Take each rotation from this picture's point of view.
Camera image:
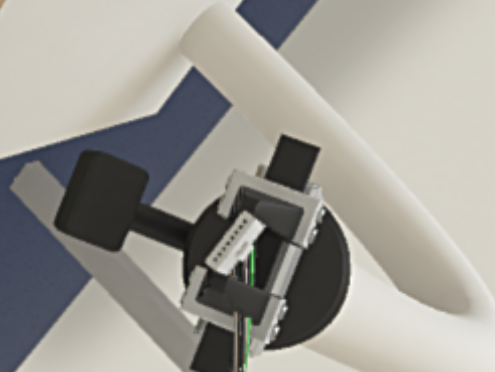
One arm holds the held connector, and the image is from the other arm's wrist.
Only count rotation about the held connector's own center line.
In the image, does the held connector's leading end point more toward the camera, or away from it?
Toward

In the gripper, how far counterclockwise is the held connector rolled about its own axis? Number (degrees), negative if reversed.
-16
